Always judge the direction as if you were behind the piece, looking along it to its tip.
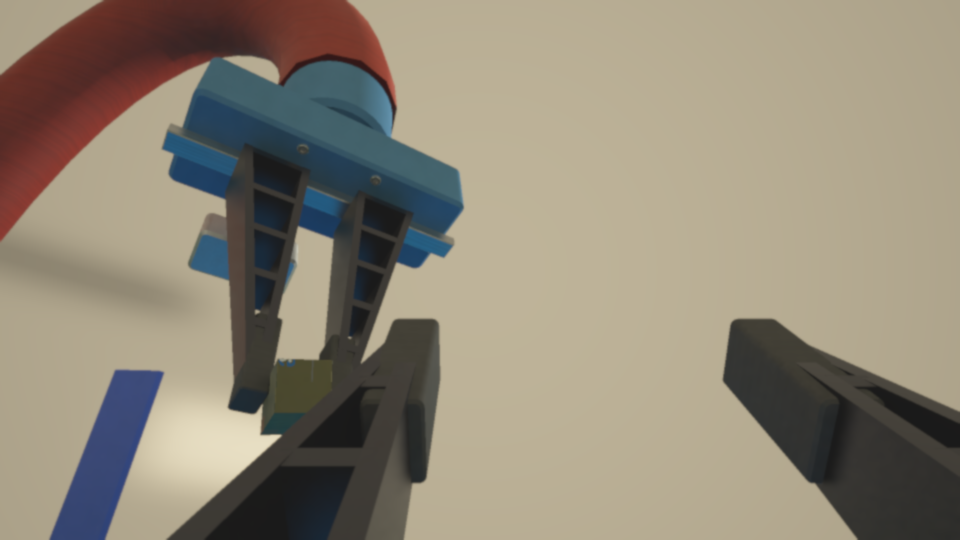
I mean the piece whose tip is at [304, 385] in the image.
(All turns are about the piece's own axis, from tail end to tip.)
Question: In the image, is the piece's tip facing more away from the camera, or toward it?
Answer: Toward

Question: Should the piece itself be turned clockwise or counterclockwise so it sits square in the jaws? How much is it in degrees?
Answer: 11° counterclockwise
